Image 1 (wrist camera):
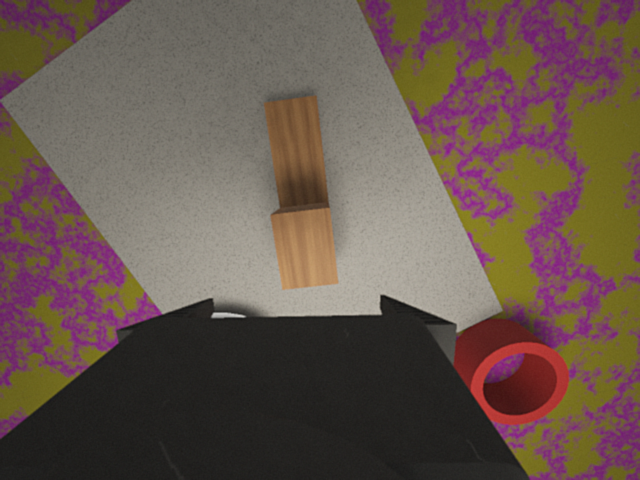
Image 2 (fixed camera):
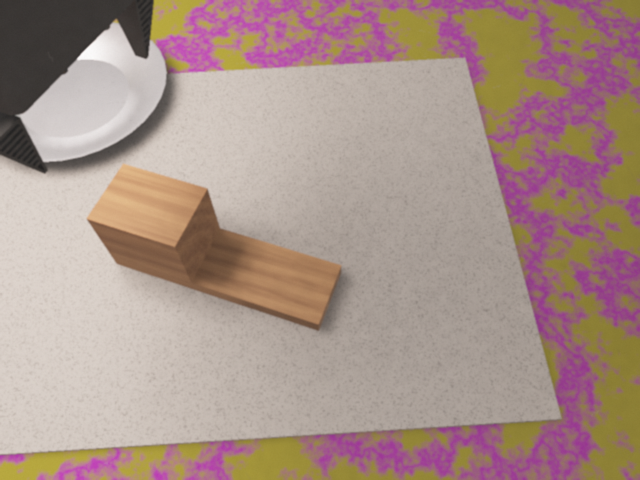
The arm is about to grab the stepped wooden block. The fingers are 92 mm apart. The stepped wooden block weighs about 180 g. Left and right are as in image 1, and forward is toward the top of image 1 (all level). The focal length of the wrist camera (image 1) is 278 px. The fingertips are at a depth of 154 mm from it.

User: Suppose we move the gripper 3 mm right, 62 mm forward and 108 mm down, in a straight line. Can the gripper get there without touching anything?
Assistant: Yes
